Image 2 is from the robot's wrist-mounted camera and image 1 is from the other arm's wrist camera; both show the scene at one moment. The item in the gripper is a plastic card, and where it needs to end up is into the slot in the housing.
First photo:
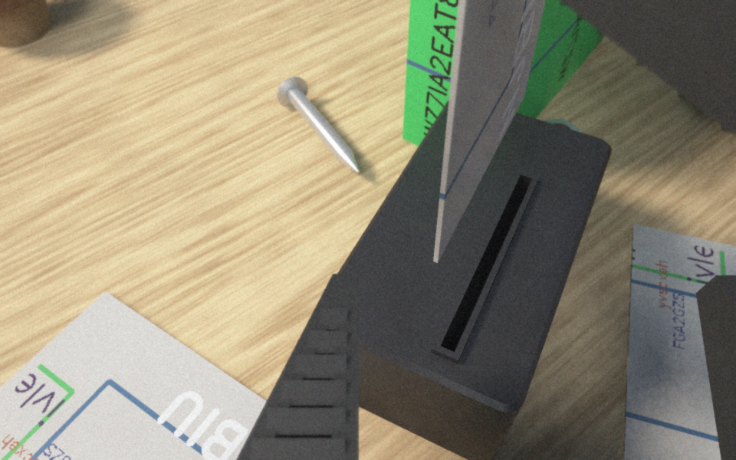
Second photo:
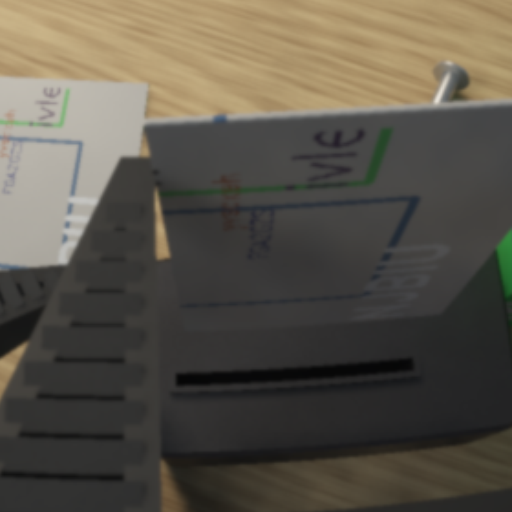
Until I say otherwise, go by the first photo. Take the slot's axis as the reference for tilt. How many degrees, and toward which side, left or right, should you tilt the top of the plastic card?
2 degrees, right
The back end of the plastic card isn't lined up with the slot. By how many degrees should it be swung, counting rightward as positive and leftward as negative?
+2°
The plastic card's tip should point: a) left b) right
a
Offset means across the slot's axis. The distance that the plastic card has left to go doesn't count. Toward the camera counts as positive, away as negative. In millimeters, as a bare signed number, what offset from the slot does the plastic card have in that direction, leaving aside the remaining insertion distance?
-3.3
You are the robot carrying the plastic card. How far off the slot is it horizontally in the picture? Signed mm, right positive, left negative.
-6.0 mm
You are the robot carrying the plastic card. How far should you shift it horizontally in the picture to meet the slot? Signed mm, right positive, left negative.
+6.0 mm
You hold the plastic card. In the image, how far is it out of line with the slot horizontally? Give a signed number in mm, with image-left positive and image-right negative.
+6.0 mm
